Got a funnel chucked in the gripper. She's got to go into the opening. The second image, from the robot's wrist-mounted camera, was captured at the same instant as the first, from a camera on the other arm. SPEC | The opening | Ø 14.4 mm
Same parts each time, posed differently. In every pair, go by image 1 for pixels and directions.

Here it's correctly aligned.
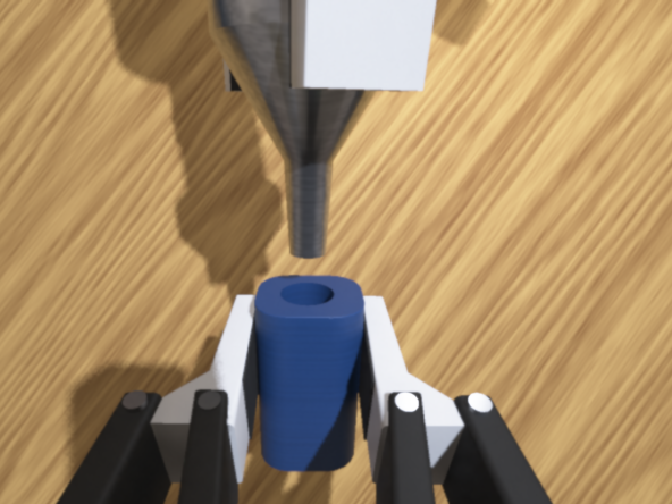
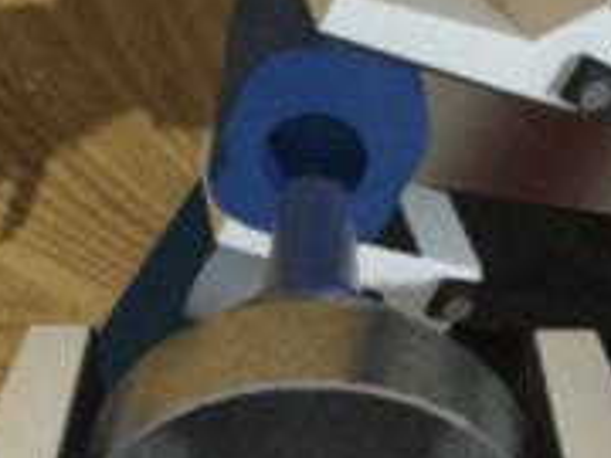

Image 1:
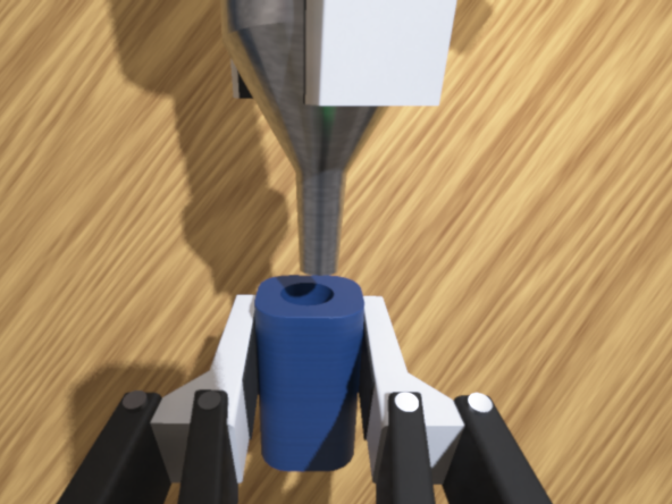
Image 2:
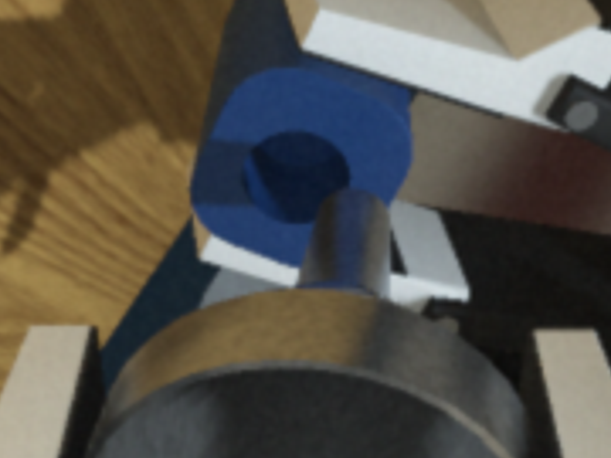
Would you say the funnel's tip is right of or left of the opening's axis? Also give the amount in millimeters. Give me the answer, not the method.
3 mm right
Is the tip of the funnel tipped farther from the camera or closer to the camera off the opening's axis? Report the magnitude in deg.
5° closer
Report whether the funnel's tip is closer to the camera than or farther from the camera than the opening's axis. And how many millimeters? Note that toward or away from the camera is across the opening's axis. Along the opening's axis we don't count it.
7 mm closer
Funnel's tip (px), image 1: (318, 269)
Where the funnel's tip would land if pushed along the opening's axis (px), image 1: (318, 305)

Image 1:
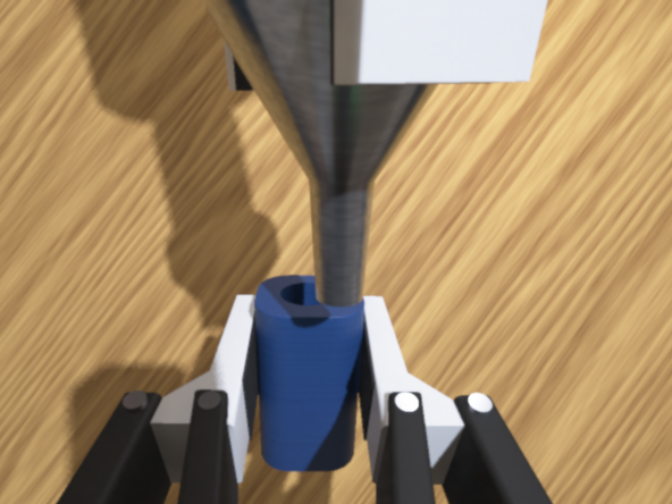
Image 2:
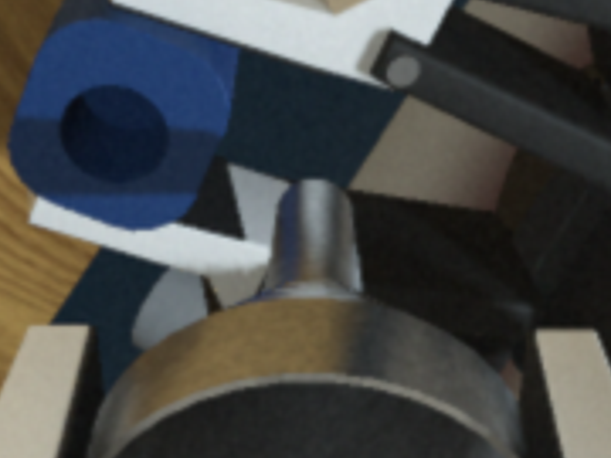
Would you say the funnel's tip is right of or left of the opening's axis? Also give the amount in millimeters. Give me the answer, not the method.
7 mm right
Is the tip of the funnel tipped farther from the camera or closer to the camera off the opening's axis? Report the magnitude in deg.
1° farther
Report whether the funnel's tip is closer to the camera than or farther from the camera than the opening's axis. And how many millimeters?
26 mm closer
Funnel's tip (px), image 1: (339, 296)
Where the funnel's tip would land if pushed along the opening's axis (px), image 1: (337, 346)

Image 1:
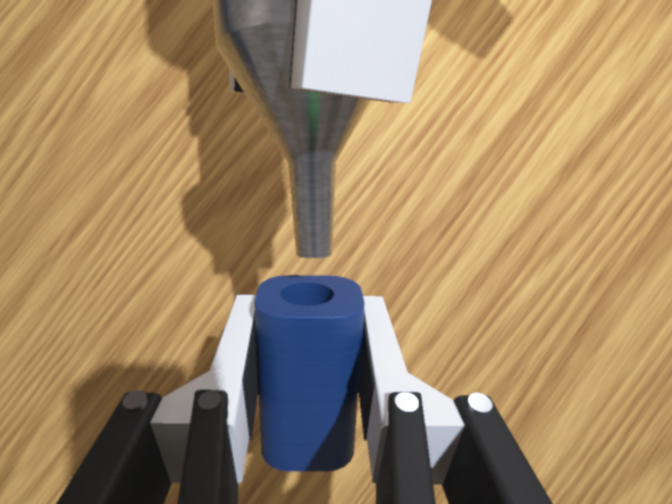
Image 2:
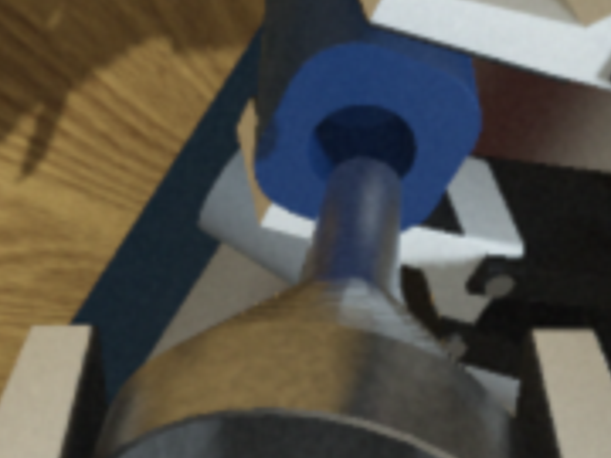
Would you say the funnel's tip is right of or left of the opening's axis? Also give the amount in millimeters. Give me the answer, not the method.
2 mm right
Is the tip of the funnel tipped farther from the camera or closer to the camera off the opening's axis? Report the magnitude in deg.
7° closer
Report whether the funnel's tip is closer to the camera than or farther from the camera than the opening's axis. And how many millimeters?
1 mm farther
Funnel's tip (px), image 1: (314, 254)
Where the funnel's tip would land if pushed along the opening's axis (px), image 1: (313, 292)
